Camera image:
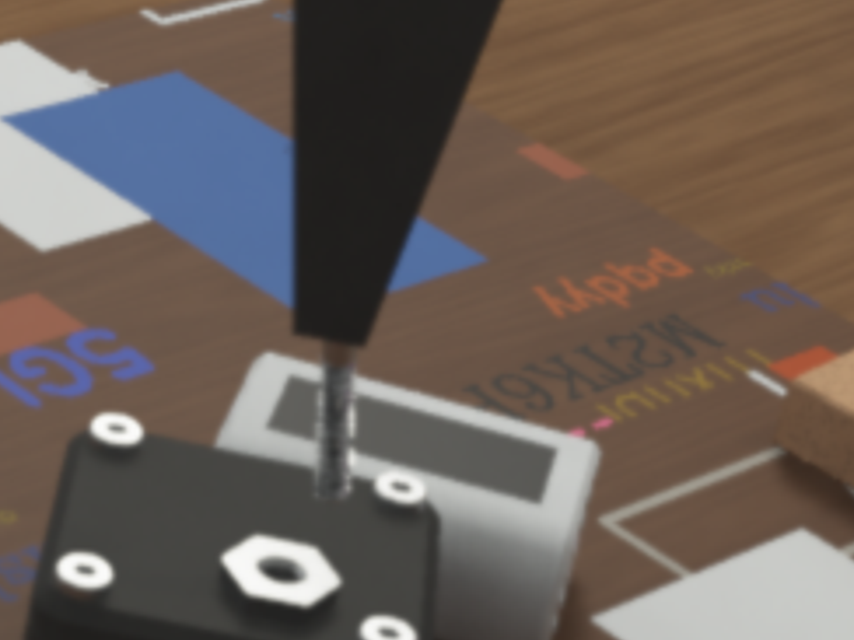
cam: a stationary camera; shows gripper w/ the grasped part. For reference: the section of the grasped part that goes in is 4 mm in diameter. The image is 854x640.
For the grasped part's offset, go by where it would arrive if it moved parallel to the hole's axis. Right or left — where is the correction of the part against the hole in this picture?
Left

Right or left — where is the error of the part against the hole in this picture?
Right

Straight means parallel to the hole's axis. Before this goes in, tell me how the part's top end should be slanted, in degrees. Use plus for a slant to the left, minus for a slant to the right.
-8°

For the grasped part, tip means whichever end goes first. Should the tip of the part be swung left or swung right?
It should be swung left.

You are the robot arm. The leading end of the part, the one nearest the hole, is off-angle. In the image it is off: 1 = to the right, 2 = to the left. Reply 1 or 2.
1
